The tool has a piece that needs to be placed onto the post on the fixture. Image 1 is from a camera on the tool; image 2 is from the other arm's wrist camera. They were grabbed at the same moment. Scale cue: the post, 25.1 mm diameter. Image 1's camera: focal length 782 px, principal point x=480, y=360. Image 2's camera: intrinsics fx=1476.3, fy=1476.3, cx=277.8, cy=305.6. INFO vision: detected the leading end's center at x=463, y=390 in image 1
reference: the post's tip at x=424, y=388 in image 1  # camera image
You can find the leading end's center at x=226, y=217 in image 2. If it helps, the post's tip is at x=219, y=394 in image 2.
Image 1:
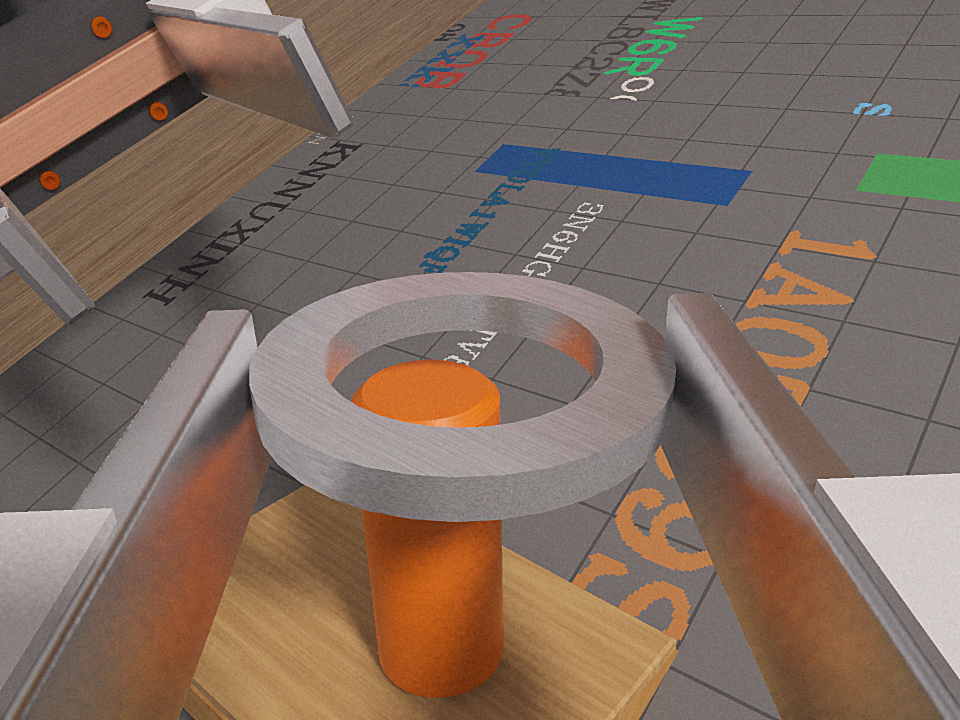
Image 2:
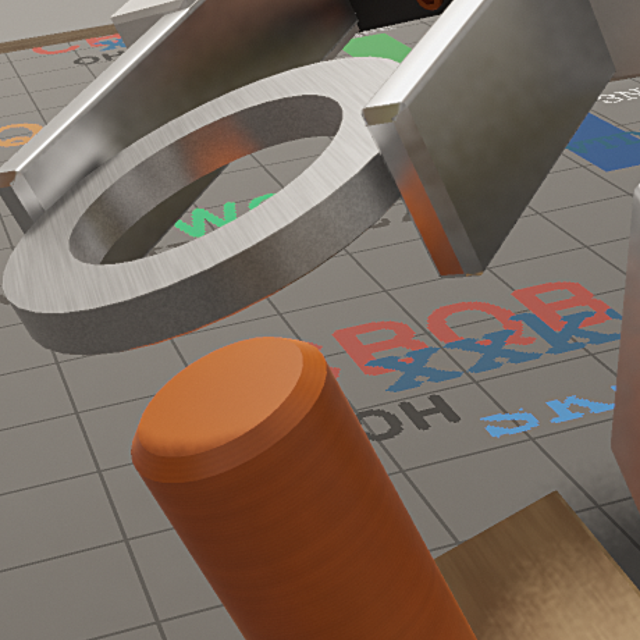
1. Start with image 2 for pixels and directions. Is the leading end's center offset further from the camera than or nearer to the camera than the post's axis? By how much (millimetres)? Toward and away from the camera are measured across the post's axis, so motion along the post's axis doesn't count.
further, 18.8 mm
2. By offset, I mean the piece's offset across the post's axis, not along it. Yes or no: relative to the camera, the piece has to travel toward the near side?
Yes
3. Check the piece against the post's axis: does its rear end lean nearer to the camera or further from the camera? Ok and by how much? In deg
further, 2°
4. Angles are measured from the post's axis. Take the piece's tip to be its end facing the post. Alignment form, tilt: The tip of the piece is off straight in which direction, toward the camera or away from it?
The tip is off straight by 2° toward the camera.
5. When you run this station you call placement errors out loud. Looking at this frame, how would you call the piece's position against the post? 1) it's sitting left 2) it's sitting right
2
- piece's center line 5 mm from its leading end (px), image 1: x=463, y=358
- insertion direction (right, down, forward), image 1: [0.02, 0.89, 0.45]
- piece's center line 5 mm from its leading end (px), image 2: x=208, y=183
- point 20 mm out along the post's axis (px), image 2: x=136, y=254
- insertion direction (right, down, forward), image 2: [0.43, 0.79, 0.44]
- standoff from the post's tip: 10.8 mm
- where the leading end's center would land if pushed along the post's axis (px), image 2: x=265, y=287
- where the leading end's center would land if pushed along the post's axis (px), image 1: x=466, y=456
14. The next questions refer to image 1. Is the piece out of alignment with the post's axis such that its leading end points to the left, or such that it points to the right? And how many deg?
left, 1°
